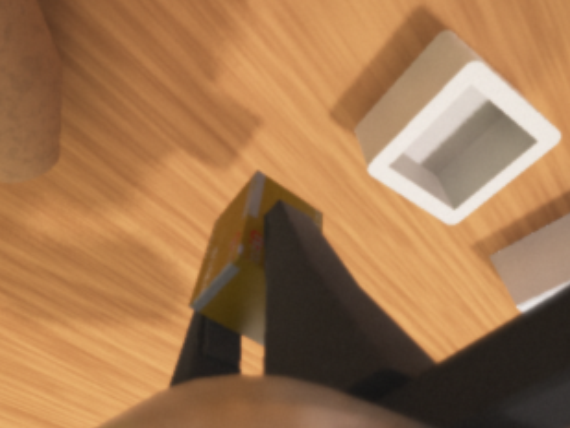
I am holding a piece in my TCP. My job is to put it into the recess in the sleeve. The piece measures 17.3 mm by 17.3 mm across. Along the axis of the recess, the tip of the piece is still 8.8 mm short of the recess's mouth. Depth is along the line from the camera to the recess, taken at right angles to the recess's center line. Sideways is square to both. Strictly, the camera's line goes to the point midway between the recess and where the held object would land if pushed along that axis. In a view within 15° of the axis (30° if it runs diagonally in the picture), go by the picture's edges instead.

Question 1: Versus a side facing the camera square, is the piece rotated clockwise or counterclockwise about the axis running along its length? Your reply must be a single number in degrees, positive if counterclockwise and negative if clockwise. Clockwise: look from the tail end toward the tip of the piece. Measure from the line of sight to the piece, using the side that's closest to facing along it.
-27.5
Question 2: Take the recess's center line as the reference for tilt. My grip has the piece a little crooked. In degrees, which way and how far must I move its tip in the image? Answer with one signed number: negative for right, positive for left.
6.0°
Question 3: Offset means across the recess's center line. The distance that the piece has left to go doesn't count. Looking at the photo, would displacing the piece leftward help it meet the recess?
No
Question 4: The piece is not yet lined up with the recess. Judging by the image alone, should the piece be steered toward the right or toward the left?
Toward the right
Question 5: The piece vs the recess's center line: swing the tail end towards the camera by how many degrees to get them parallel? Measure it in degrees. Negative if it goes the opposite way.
-5.0
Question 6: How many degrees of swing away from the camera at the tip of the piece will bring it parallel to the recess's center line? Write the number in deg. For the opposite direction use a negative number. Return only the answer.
-5.0
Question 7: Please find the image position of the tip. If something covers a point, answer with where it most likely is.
[267, 216]
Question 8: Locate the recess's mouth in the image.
[461, 154]
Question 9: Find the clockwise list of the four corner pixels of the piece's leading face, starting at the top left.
[258, 170], [320, 212], [275, 255], [217, 220]
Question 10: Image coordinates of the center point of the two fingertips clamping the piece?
[252, 252]
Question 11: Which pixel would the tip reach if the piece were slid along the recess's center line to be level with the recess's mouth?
[266, 192]
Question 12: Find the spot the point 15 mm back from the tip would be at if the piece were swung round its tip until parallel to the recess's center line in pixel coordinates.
[269, 263]
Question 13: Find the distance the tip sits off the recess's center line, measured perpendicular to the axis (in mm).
45
